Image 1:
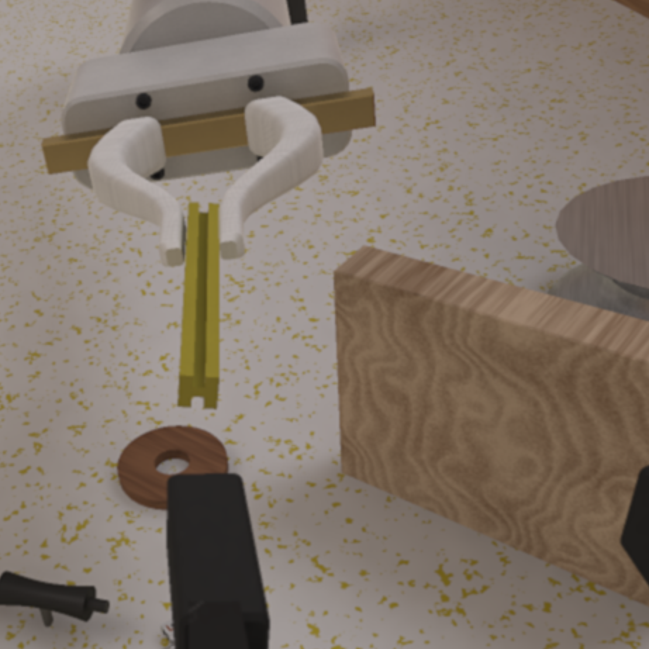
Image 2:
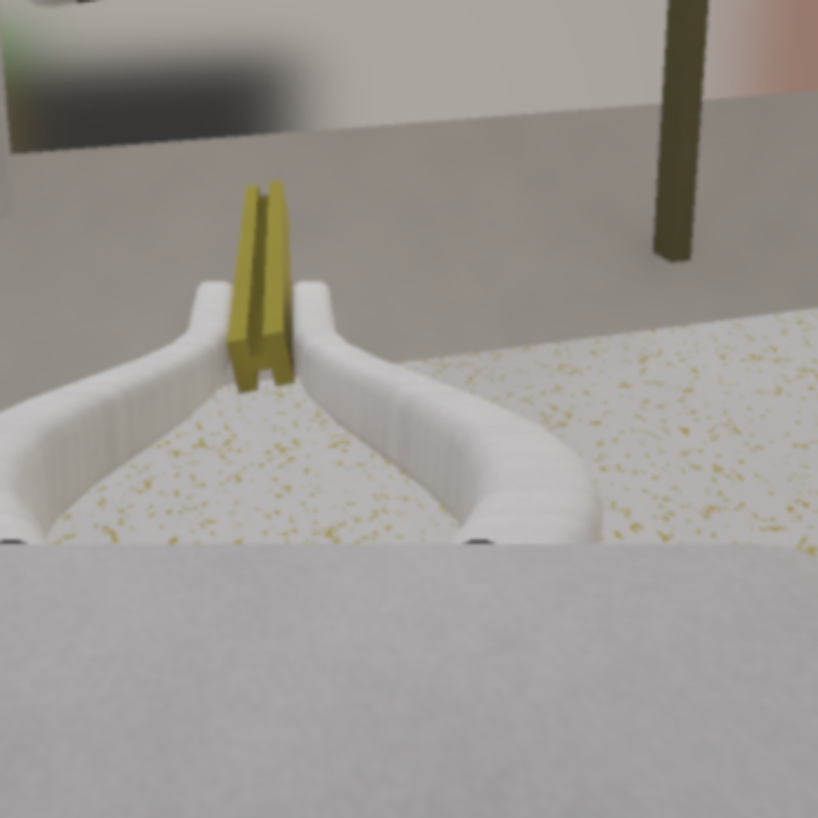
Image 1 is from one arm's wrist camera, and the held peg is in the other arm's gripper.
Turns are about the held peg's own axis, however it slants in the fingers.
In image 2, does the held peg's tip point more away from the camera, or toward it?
Away
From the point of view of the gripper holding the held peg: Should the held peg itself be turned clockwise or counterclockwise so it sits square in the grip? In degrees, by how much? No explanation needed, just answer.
11.9 degrees clockwise
